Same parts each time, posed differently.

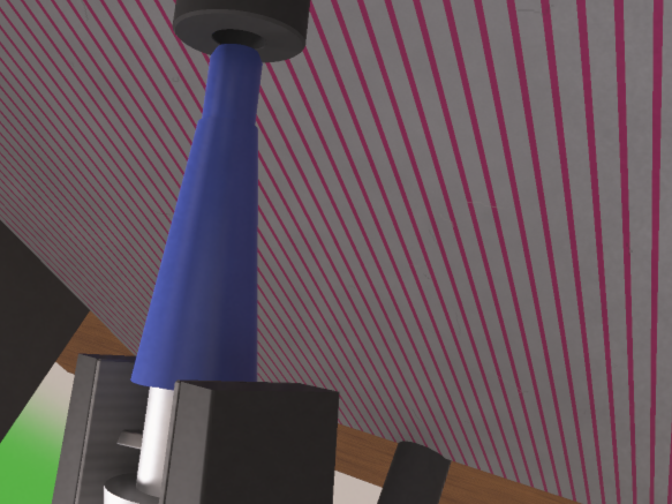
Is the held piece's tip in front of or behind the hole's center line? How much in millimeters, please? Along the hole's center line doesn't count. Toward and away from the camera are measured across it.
0.0 mm
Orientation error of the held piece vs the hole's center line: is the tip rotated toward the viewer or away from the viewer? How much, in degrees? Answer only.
0°
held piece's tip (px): (237, 51)

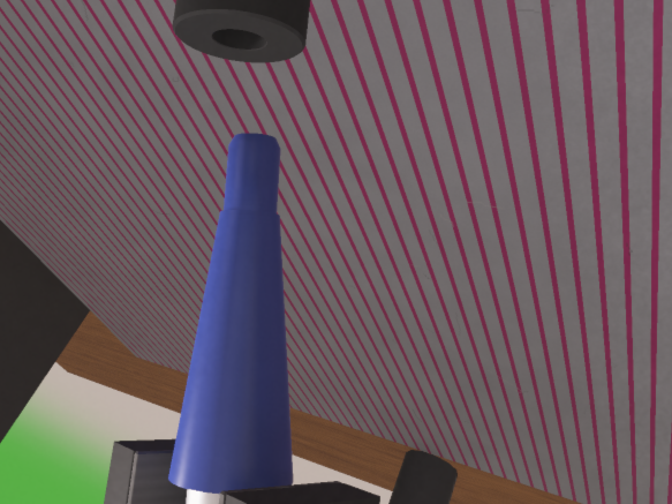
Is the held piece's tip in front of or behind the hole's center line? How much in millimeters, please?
behind, 2.7 mm
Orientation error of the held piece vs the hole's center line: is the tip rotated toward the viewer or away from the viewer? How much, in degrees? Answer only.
0°
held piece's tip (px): (255, 138)
